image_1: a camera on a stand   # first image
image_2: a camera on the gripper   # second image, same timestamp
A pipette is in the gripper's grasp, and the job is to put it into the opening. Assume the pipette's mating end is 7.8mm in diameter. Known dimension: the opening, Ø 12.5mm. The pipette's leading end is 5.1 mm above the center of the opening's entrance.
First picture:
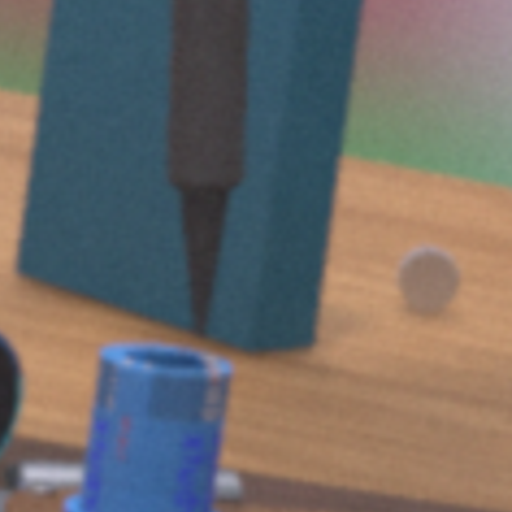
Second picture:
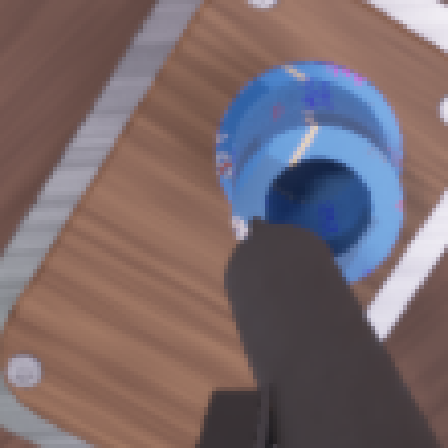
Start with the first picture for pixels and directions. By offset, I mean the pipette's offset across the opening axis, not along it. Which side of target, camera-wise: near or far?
Near.
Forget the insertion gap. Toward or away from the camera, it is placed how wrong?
Too much toward the camera
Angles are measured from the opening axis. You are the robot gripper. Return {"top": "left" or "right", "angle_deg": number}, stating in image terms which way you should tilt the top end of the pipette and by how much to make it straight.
{"top": "right", "angle_deg": 6}
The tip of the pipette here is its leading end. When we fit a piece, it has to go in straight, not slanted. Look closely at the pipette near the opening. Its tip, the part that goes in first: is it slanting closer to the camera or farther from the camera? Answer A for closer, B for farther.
A
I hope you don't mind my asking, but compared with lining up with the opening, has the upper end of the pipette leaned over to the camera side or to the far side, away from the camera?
Far side
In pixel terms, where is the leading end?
[199, 337]
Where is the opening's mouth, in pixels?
[166, 359]
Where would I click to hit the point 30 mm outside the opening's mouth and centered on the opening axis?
[195, 159]
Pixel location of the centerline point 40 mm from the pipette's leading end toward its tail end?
[208, 64]
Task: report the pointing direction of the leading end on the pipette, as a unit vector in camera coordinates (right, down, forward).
[-0.03, 1.00, -0.03]
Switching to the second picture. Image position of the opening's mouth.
[318, 209]
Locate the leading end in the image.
[256, 222]
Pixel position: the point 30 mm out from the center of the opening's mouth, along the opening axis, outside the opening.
[332, 299]
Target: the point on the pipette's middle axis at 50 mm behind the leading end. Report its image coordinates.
[319, 366]
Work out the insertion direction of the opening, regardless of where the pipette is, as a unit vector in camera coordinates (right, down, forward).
[-0.07, -0.30, 0.95]
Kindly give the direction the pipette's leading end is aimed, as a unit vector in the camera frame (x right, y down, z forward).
[-0.17, -0.24, 0.96]
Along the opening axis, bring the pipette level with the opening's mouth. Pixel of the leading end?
[255, 208]
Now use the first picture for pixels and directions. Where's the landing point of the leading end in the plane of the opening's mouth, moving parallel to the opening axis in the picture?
[195, 371]
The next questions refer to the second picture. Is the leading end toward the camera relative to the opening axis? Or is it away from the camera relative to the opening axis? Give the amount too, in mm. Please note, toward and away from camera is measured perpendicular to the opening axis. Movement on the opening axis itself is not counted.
Toward, 0.8 mm
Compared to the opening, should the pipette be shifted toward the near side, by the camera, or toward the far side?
Toward the far side, 0.8 mm.
